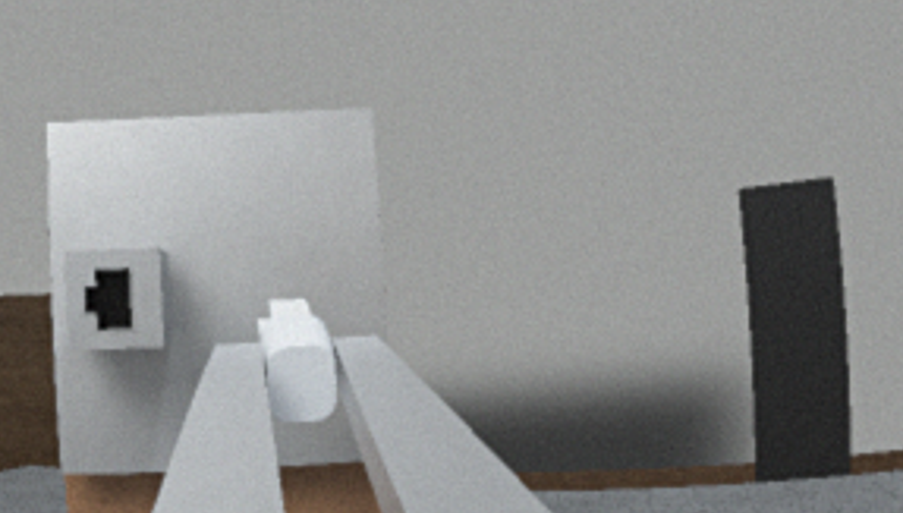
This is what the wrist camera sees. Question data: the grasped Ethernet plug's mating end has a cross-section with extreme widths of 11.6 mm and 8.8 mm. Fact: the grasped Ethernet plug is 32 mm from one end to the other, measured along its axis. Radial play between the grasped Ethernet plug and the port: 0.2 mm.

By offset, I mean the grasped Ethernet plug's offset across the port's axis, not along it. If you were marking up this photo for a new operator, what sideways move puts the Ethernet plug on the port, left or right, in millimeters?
Left, 34 mm

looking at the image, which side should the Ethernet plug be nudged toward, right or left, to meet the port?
left

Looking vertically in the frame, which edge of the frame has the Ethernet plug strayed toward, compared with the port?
The bottom edge

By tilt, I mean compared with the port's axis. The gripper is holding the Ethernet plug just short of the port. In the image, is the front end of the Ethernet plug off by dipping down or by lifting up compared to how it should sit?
up

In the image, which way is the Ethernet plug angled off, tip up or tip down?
Tip up
